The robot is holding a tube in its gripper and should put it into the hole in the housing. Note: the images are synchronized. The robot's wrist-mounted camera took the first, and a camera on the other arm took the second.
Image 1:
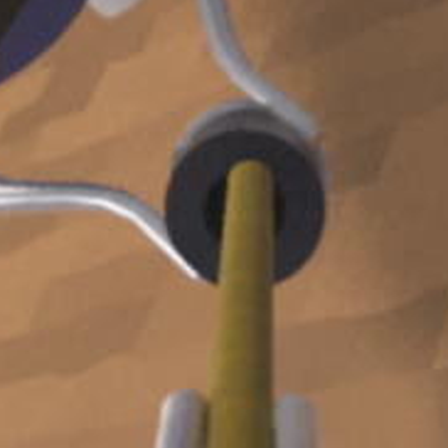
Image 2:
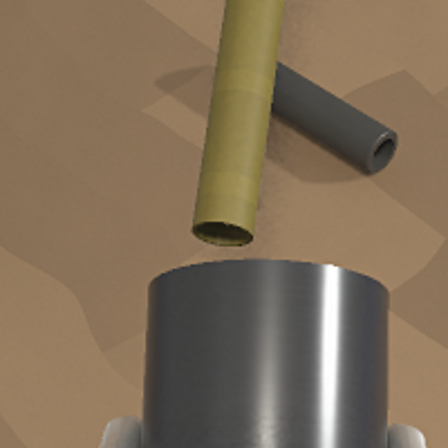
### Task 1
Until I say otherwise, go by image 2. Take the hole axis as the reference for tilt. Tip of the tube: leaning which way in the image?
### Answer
Left

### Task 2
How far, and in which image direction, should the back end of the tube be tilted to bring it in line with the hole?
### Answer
5° to the left
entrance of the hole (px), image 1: [244, 211]
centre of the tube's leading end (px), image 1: [250, 181]
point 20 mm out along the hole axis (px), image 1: [241, 235]
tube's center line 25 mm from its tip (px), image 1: [248, 233]
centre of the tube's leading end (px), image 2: [222, 234]
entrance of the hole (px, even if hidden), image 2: [268, 294]
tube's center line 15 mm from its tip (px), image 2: [241, 101]
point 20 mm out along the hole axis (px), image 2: [274, 110]
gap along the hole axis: 5.5 mm
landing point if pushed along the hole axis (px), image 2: [220, 286]
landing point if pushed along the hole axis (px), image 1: [251, 176]
